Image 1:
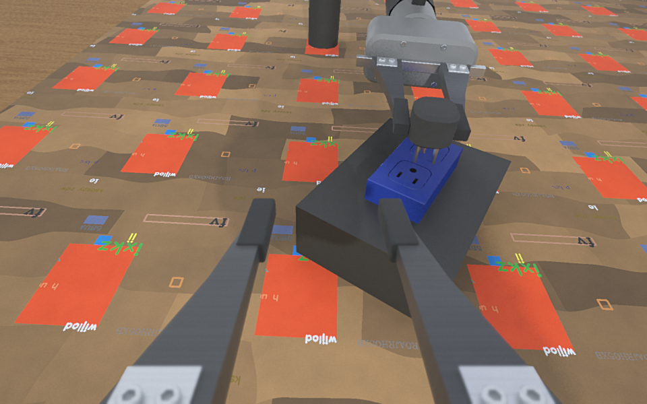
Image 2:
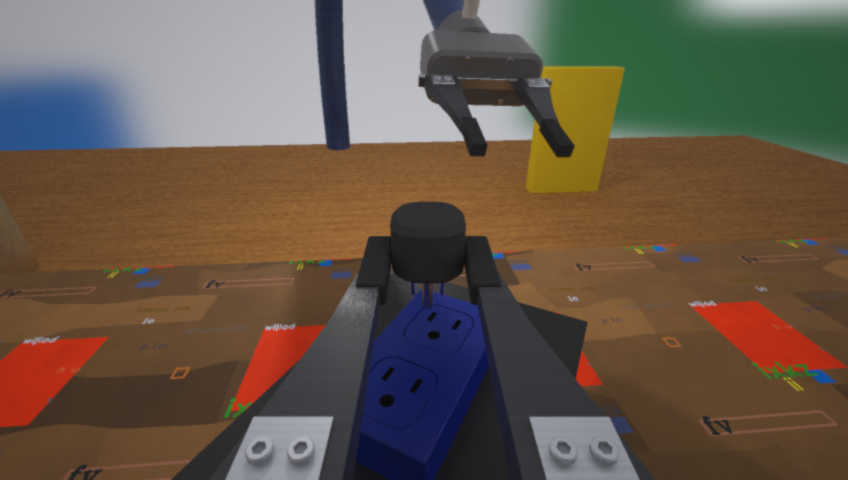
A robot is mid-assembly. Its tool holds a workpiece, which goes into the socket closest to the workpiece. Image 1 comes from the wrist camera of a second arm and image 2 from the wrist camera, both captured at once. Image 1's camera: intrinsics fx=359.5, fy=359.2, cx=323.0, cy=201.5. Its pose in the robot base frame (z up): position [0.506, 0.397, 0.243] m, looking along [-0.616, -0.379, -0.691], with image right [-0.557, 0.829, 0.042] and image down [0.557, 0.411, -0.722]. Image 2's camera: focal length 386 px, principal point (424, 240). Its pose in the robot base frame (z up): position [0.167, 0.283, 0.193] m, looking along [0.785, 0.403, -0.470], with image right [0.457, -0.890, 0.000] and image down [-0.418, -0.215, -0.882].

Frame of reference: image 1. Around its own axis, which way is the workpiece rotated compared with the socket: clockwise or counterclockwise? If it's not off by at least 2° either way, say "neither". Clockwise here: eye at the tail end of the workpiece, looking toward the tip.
Counterclockwise
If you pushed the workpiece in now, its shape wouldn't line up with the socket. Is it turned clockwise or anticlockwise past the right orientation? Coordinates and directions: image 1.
It's turned anticlockwise past it.
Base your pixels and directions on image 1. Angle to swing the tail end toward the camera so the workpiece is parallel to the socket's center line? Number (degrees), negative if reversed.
0
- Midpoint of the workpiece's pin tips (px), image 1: (422, 157)
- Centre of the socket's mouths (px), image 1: (410, 174)
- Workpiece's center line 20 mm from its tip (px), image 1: (429, 133)
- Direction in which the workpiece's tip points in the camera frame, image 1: [-0.04, 0.72, 0.70]
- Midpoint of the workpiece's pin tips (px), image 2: (427, 298)
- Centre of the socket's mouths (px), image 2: (439, 327)
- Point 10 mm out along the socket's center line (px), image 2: (439, 309)
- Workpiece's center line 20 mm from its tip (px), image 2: (427, 258)
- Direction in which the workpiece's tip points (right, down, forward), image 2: [0.00, 0.89, 0.47]
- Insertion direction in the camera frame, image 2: [0.00, 0.88, 0.47]
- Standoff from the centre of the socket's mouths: 0.0166 m
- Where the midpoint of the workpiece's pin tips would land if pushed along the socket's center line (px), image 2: (427, 327)
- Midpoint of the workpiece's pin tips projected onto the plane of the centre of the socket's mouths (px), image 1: (417, 175)
